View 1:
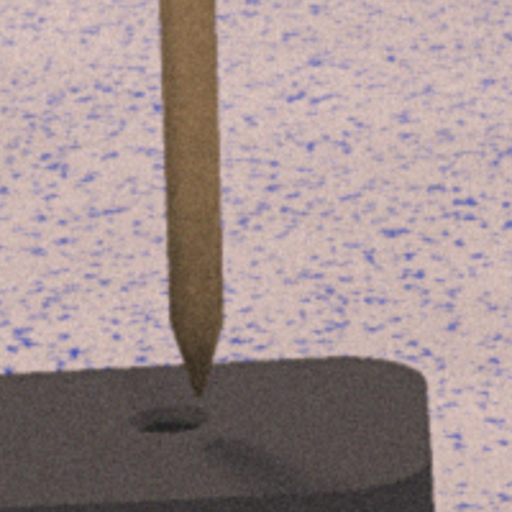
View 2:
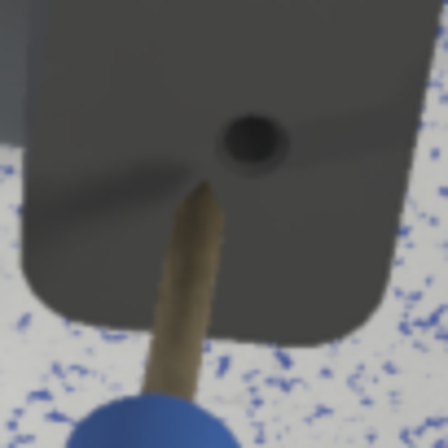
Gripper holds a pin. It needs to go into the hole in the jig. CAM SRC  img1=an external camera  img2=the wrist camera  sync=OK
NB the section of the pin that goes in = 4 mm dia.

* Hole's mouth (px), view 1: (169, 419)
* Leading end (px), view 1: (198, 395)
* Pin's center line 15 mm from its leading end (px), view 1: (193, 204)
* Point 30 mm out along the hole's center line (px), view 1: (143, 22)
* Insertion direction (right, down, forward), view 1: [0.10, 0.94, 0.32]
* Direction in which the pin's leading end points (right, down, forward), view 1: [0.08, 0.90, 0.43]
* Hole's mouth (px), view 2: (252, 144)
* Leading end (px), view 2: (205, 182)
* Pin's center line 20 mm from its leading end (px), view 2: (182, 313)
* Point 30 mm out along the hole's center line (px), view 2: (272, 336)
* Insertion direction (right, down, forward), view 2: [-0.02, -0.46, 0.89]
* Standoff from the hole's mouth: 2.9 mm
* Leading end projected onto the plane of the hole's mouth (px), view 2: (204, 165)
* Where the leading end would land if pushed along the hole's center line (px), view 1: (201, 433)

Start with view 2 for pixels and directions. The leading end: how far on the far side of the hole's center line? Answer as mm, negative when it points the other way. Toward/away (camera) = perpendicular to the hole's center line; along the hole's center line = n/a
1.6

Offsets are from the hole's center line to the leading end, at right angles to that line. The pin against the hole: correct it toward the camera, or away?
toward the camera

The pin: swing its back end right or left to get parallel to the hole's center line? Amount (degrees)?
7° right

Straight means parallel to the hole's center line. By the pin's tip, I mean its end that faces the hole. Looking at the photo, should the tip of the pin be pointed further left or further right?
It should be pointed further left.
